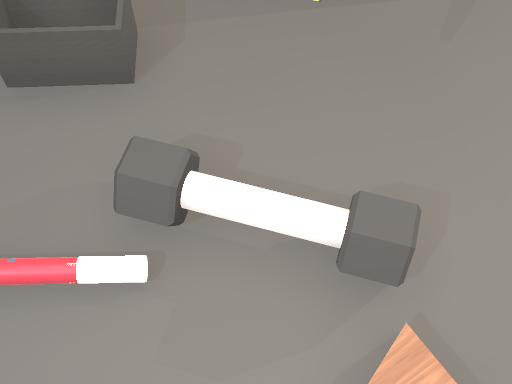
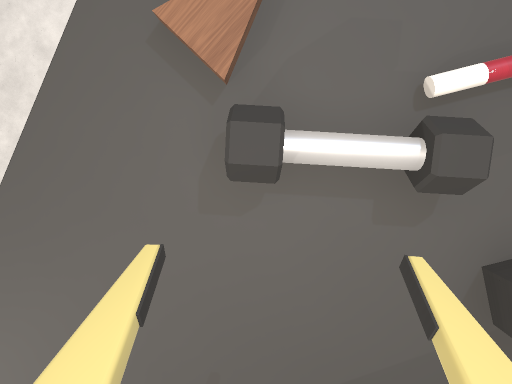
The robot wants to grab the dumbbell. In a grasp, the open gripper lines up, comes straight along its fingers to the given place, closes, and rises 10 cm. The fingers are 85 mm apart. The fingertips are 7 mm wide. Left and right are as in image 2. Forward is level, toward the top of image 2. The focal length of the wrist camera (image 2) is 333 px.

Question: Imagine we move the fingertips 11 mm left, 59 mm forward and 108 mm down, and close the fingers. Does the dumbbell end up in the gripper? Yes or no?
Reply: No

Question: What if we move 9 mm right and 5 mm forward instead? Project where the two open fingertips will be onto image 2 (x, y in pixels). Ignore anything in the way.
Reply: (190, 237) and (428, 248)

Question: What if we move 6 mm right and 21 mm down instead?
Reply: (193, 235) and (395, 244)
